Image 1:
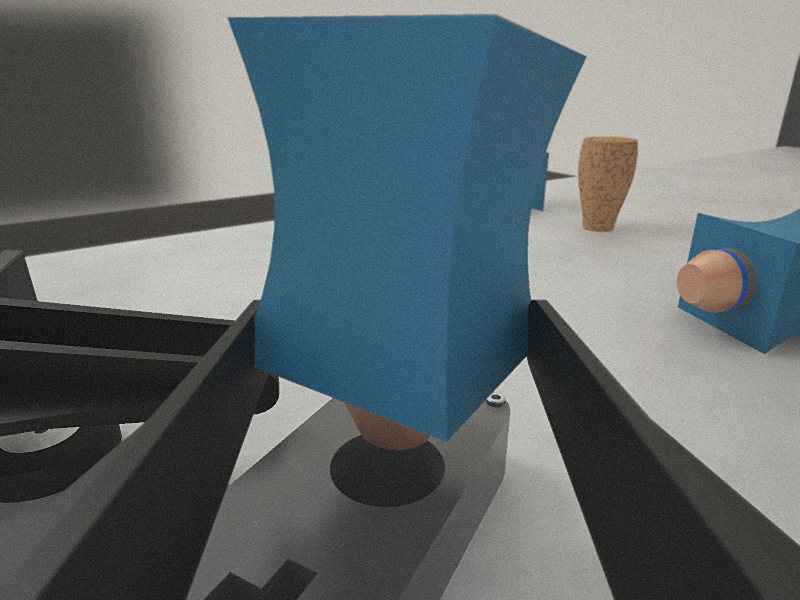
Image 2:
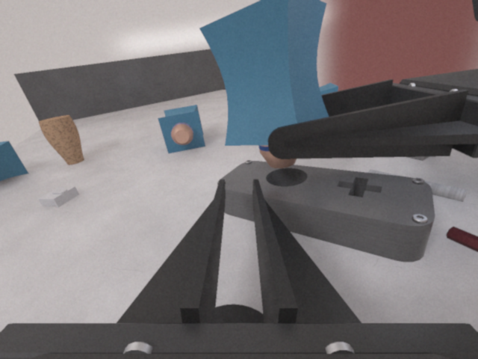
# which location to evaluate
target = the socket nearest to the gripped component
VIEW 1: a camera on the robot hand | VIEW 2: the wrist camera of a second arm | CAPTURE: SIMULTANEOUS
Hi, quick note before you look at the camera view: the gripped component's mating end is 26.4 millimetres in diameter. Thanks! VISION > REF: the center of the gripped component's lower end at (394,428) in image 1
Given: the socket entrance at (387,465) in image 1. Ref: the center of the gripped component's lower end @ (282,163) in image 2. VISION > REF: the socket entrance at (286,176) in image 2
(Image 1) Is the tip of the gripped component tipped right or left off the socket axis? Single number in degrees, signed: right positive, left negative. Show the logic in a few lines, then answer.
Tip at (394,428)
50 mm back along its center line: (411,213)
If it were straight, that would be at (393,215)
The difference has a component of 17.6 px right
At about 5.07 px/mm, that's 17.6 / 5.07 = 3.5 mm
Its rear end leans asin(3.5 / 50) = 4° that way, so its tip points left
Answer: -4
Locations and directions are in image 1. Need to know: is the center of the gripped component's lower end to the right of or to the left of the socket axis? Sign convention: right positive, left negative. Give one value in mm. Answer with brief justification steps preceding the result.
Tip at (394,428), socket at (387,465)
Gap along the axis ≈ 8.7 mm
Pushed straight in, it lands at (395,459)
Its miss has a component of 7.6 px right
Scale that way ≈ 4.26 px/mm
Offset = 7.6 / 4.26 = 1.8 mm
Answer: 1.8
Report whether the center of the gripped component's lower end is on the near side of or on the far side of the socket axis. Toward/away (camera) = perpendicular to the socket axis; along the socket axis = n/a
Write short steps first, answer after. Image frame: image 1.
Image 1: tip at (394,428), socket at (387,465)
Image 2: tip at (282,163), socket at (286,176)
Let g be the gap along the axis, d the offset away from image 1's camera, and s the offset to the right in image 1
s ≈ 1.8 mm
In image 1 it looks 8.0 mm out along the axis: 0.77 g + 0.63 d - 0.01 s = 8.0
In image 2 it looks -2.1 mm across the axis (right is positive): -1.0 d - 0.09 s = -2.1
Solving: g = 8.8 mm, d = 1.9 mm
Answer: far side
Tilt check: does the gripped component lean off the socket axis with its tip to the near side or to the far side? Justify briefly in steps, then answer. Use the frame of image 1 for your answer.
If it were straight, the gripped component would be seen about 54° from end-on
It's seen about 57° from end-on
Its rear end leans 57 - 54 = 3° to the far side, so its tip points to the near side
Answer: near side
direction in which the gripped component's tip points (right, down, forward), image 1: [-0.07, 0.94, 0.34]
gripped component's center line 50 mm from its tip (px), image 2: (271,81)
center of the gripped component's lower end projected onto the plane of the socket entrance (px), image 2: (283,175)
